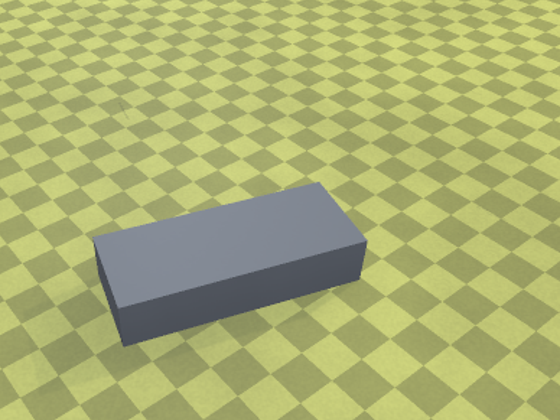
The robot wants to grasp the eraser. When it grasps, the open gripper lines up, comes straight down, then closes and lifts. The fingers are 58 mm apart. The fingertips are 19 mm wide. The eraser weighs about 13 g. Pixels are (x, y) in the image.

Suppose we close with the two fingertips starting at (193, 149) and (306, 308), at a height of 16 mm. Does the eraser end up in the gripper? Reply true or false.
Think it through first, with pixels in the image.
Way in: clear.
Between the pads: nothing. They close 4 mm short of it.
Answer: false
